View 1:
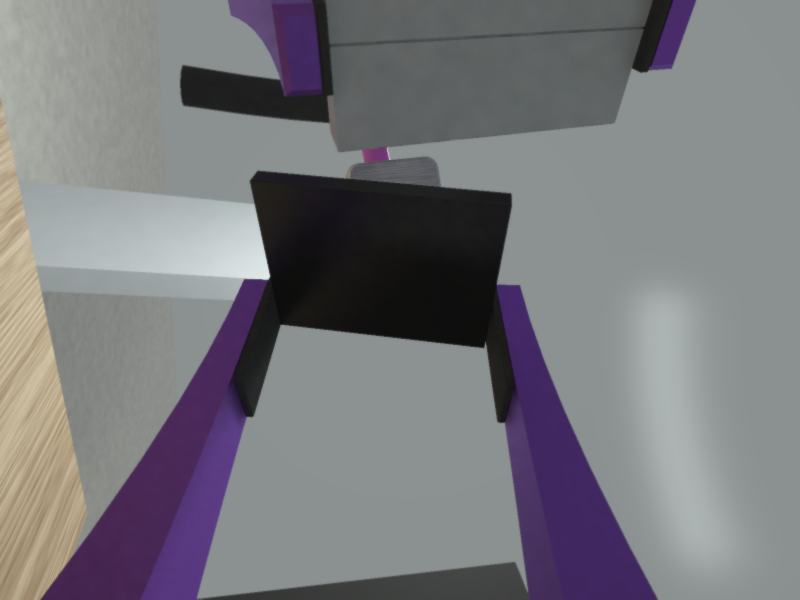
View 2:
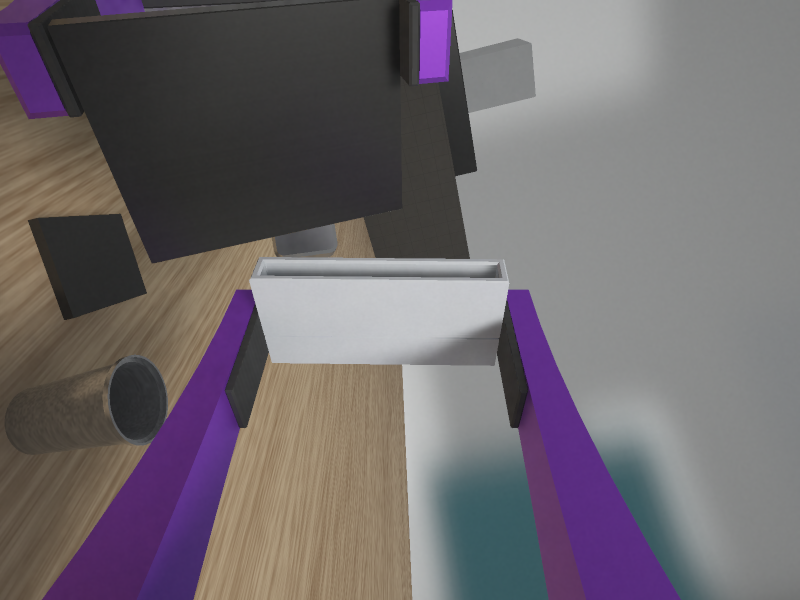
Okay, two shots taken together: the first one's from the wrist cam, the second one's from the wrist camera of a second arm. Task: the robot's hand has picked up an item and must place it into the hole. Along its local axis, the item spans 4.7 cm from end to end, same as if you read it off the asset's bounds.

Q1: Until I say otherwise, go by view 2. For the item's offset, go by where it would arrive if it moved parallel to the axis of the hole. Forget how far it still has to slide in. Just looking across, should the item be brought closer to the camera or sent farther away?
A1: closer
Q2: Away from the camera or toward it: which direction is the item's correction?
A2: Toward the camera.
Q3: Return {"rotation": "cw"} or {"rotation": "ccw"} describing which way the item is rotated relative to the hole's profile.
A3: {"rotation": "ccw"}
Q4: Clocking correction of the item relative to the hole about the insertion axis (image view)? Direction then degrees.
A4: CW 23 deg
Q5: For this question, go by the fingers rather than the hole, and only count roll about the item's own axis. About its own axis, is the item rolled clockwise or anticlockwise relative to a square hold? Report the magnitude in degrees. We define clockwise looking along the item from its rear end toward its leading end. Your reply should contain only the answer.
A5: anticlockwise, 7°
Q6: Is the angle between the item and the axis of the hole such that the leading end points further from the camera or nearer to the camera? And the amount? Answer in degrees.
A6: 0°
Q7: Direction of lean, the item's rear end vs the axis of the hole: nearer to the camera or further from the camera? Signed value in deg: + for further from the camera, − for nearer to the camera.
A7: 0
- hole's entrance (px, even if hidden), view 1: [476, 128]
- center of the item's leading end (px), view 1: [379, 186]
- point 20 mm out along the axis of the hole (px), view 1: [467, 206]
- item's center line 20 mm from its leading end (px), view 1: [380, 256]
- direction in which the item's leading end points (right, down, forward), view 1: [0.02, -0.74, -0.67]
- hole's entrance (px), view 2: [379, 268]
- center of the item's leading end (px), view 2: [284, 229]
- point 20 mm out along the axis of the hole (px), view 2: [376, 198]
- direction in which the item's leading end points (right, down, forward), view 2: [0.01, 0.75, 0.66]
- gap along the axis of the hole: 10.7 mm
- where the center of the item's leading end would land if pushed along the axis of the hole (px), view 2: [291, 264]
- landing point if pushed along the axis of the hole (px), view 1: [378, 141]
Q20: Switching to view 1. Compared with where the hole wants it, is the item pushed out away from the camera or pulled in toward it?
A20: Pulled in
